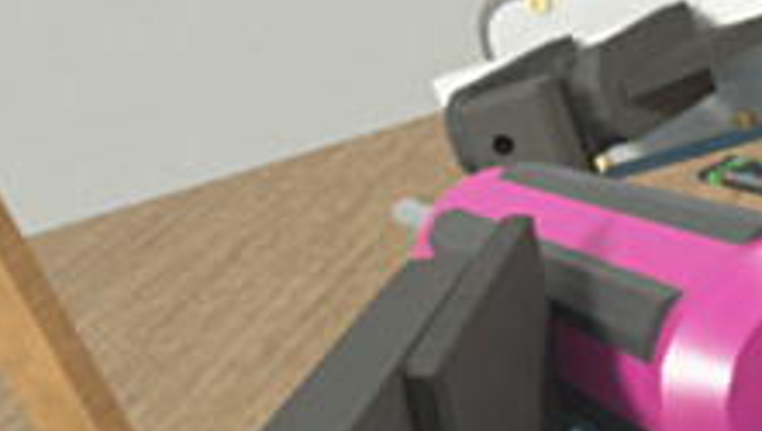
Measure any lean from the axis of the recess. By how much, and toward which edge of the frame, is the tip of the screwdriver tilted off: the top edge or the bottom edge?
6.9° toward the bottom edge
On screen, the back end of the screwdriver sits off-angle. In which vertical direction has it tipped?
Up
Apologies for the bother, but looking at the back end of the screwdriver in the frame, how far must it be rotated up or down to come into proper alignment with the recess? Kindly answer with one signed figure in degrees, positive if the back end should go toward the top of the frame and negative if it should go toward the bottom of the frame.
-6.9°
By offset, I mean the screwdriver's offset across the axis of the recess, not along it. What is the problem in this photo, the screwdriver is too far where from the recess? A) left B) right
B
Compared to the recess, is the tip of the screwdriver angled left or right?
Left.
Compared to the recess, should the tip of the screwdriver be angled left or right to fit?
Right.
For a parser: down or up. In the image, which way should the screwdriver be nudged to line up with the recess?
down
